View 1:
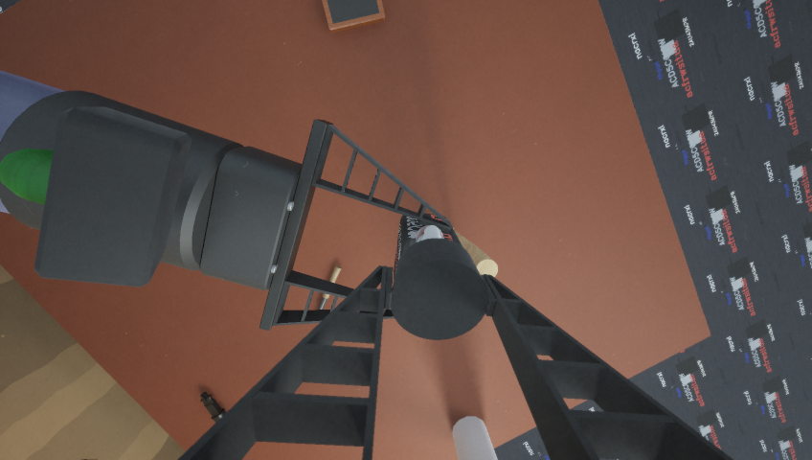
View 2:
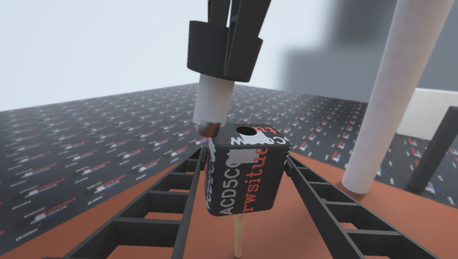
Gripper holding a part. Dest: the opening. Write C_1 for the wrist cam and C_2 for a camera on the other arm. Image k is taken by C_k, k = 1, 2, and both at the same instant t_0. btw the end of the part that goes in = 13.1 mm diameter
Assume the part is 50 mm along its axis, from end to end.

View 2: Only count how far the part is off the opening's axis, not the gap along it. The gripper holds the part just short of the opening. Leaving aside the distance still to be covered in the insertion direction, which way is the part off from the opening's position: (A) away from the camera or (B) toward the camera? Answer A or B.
B
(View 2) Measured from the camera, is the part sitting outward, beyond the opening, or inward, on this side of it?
Inward
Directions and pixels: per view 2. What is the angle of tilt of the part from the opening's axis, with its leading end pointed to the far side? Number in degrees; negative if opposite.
-1
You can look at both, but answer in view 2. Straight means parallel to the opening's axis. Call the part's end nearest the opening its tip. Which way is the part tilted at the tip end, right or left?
Left
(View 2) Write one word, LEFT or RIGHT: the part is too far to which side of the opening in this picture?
LEFT
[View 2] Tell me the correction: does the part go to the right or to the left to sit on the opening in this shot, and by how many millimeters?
To the right, 23 millimeters
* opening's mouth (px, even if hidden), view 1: (435, 284)
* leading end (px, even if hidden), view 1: (429, 237)
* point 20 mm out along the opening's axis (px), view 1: (440, 305)
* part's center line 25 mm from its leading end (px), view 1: (433, 263)
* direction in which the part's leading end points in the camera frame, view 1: [0.00, -0.42, 0.91]
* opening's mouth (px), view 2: (246, 130)
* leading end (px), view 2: (207, 132)
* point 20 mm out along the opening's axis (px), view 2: (251, 100)
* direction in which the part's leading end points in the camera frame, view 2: [-0.22, 0.89, 0.39]
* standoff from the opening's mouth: 3 mm
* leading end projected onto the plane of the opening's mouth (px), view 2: (207, 136)
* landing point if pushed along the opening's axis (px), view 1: (428, 235)
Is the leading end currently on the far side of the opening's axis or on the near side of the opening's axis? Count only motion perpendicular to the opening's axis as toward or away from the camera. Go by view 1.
near side
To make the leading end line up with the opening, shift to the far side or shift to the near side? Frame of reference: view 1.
far side
